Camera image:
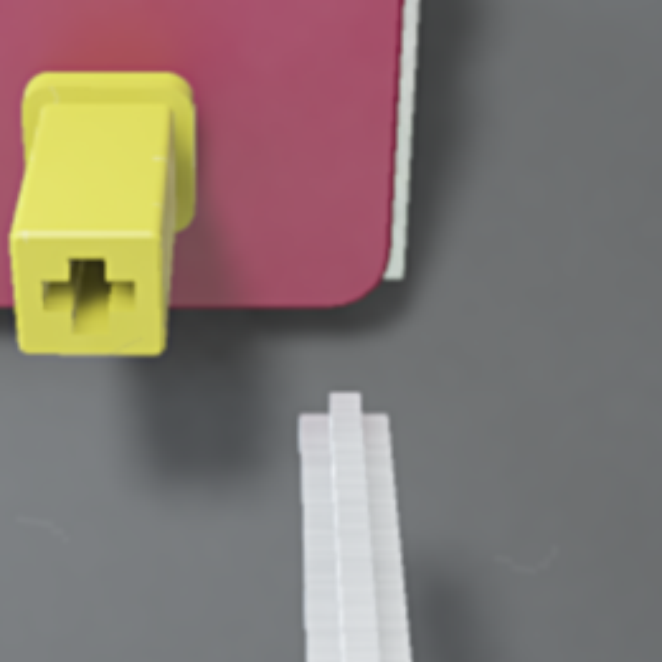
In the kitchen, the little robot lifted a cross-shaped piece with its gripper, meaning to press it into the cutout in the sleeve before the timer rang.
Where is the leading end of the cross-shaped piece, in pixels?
[343, 425]
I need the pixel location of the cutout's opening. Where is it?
[88, 296]
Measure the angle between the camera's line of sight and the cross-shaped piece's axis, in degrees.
41
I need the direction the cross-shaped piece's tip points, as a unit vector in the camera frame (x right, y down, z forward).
[0.00, -0.56, 0.83]
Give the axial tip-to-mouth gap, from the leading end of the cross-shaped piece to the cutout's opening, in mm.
8.7
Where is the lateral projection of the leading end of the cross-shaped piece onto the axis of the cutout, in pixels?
[80, 350]
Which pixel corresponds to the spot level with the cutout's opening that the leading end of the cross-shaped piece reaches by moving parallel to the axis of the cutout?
[339, 369]
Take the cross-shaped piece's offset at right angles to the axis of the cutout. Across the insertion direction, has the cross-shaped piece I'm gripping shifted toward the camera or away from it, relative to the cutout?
It has shifted away from the camera.
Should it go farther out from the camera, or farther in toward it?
Farther in toward the camera, 7.5 mm.
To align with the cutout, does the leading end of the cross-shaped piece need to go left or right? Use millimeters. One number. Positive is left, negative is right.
24.3
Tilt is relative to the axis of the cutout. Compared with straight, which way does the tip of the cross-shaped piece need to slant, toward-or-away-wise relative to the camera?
Away from the camera
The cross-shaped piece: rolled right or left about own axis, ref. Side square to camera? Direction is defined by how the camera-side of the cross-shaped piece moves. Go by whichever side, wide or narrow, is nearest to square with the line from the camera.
Right
